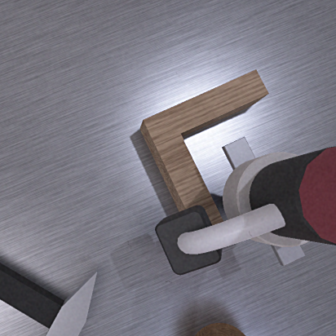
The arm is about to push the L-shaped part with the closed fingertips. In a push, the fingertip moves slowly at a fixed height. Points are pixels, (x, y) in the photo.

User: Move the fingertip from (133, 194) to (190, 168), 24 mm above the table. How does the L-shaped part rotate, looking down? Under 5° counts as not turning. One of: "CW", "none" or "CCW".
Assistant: CCW
